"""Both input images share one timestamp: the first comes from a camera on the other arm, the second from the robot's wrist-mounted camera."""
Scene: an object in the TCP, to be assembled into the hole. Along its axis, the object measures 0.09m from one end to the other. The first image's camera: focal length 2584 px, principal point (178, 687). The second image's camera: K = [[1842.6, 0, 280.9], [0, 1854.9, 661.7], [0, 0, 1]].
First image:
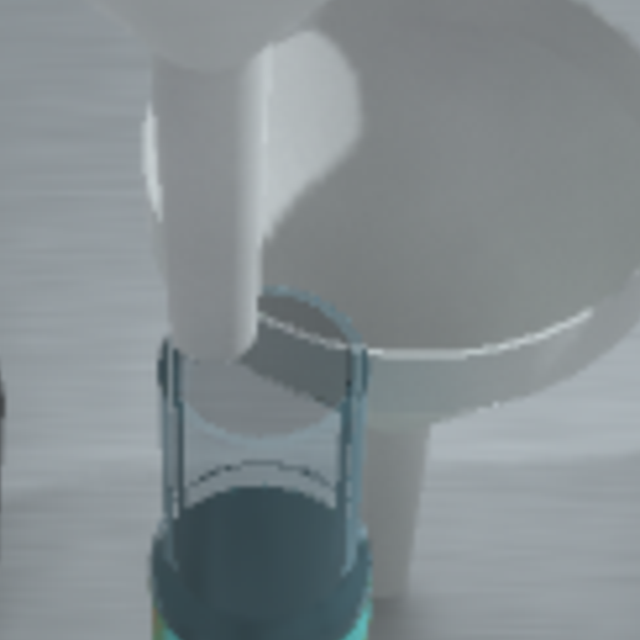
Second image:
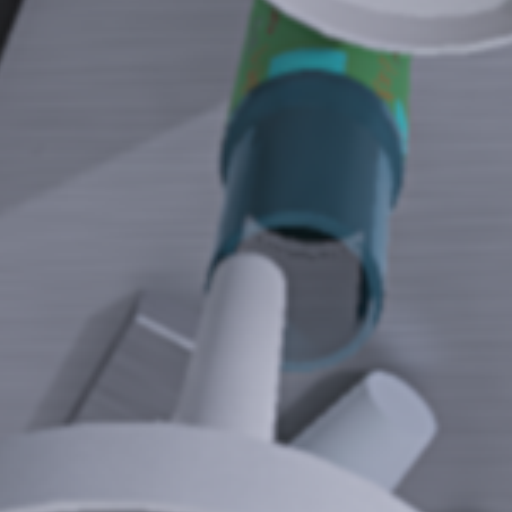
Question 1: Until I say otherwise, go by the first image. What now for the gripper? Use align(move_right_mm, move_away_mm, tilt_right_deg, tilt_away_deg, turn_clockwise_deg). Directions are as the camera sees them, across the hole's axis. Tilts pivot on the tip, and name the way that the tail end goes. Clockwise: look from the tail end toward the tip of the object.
align(5.1, -2.6, 0, 0, 0)
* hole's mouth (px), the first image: (263, 364)
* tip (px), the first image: (213, 328)
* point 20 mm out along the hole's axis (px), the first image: (265, 229)
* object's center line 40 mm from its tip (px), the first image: (209, 32)
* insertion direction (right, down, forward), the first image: [0.02, 0.53, 0.85]
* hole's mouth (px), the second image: (294, 295)
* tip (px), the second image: (248, 287)
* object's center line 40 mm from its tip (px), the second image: (214, 481)
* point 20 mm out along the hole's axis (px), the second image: (282, 384)
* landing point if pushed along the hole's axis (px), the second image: (250, 277)
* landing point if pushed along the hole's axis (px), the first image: (213, 344)
